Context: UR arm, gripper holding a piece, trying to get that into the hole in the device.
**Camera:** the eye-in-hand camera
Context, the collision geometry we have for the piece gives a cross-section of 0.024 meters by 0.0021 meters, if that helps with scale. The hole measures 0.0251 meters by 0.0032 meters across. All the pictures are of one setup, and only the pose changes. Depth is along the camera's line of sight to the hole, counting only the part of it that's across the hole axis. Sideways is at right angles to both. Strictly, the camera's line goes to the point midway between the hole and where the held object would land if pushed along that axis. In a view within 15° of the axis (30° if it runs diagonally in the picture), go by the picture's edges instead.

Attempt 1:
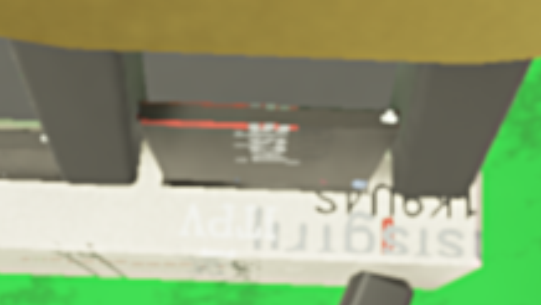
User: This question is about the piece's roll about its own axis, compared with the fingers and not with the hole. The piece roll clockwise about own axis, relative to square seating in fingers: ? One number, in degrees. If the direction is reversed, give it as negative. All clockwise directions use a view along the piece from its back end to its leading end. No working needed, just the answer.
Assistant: 0.0
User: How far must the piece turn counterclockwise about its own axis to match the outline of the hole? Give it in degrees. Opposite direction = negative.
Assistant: 0.0
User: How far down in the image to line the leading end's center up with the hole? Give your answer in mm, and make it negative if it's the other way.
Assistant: 0.0
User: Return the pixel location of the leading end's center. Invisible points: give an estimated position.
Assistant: [265, 174]
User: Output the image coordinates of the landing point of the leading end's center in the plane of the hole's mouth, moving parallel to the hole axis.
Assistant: [265, 178]

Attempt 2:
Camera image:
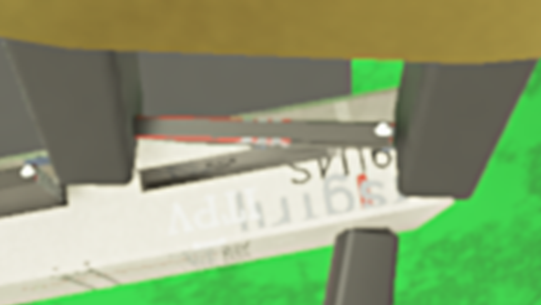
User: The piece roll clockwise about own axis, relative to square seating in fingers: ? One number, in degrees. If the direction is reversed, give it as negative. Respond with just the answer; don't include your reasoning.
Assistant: -0.5
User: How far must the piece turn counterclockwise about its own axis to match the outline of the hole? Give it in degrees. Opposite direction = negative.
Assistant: 12.9
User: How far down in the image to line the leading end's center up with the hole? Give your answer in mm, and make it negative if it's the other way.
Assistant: 1.6
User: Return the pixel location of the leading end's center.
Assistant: [294, 139]
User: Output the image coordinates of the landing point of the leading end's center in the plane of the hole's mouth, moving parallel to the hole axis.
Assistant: [291, 150]

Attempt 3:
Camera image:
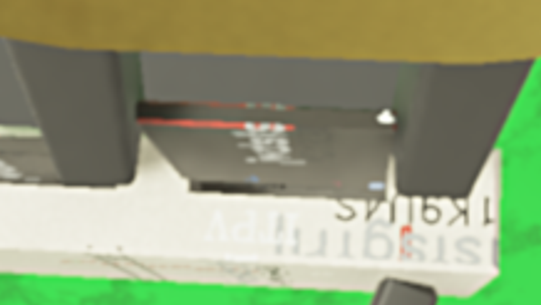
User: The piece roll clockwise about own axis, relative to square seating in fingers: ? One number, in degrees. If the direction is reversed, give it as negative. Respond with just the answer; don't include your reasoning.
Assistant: 1.2
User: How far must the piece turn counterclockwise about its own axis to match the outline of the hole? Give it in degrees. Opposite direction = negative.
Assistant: 0.0
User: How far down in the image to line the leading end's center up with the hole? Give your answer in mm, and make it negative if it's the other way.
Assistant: -0.1
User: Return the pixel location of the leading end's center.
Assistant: [283, 175]
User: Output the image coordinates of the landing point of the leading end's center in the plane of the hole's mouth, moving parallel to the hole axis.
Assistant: [287, 186]

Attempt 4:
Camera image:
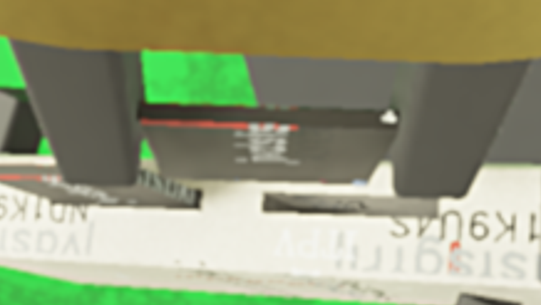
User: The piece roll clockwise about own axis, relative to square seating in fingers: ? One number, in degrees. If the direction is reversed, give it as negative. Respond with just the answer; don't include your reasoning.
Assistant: 0.0
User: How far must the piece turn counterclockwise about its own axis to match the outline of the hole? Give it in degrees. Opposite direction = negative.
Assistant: -3.2
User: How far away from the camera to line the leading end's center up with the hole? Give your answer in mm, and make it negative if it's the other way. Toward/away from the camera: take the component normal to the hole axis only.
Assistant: -2.8
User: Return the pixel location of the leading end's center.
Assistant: [265, 174]
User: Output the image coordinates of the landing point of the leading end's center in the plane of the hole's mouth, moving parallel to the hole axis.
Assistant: [324, 206]

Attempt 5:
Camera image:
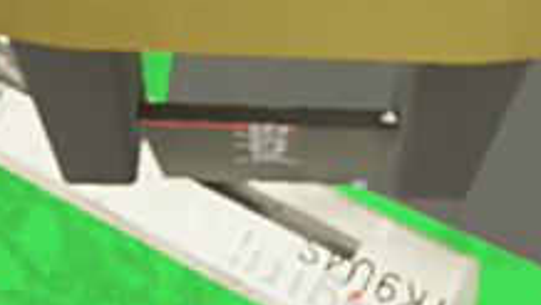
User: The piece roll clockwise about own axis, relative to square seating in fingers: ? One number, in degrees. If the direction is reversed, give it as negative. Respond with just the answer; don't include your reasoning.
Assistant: 0.0
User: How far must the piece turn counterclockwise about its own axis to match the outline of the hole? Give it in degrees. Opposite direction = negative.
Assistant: -26.3
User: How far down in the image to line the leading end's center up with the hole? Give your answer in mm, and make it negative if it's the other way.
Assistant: 1.7
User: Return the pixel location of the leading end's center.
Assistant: [265, 174]
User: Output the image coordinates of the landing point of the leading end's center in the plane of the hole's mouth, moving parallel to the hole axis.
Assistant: [278, 194]

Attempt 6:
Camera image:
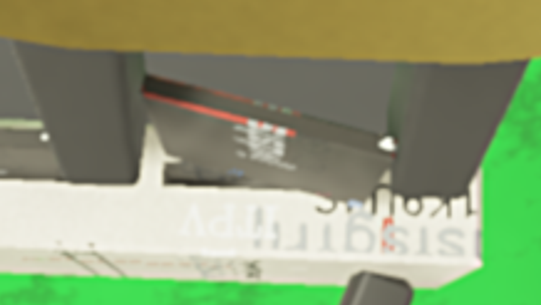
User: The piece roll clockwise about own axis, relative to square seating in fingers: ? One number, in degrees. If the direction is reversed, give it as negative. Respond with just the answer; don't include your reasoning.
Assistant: 12.9
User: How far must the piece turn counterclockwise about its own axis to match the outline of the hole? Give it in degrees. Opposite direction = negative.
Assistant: 12.9
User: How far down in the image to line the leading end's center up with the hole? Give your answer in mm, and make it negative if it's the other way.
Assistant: -0.1
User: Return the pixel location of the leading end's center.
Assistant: [266, 174]
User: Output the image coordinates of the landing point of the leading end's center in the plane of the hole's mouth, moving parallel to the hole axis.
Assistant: [265, 178]

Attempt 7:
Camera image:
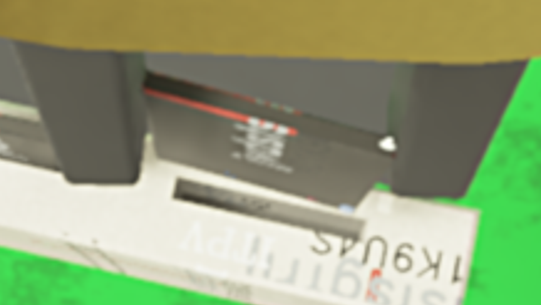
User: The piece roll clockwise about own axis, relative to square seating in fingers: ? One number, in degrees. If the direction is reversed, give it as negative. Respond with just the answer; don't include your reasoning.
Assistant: 13.3
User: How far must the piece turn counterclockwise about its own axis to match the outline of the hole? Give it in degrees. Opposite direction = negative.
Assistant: 2.5
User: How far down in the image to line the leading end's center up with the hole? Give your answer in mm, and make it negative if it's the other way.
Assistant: 2.1
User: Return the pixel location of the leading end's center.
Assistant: [257, 178]
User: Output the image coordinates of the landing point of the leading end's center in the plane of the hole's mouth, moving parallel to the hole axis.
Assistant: [256, 192]

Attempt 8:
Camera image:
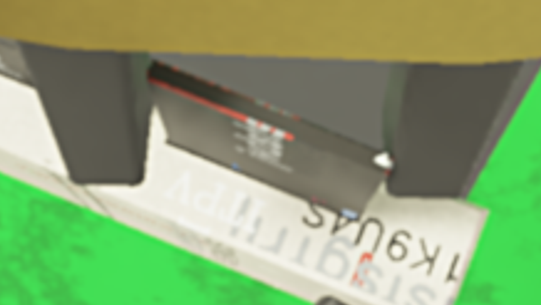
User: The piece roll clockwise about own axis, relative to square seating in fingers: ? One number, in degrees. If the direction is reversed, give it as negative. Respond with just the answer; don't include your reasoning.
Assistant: 20.4
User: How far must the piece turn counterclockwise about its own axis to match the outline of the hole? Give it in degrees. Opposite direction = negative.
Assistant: 0.0
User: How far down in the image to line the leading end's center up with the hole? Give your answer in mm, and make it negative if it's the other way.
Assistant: -0.1
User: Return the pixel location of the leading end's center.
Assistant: [265, 172]
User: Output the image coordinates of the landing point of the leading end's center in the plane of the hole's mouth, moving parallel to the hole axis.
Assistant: [265, 172]
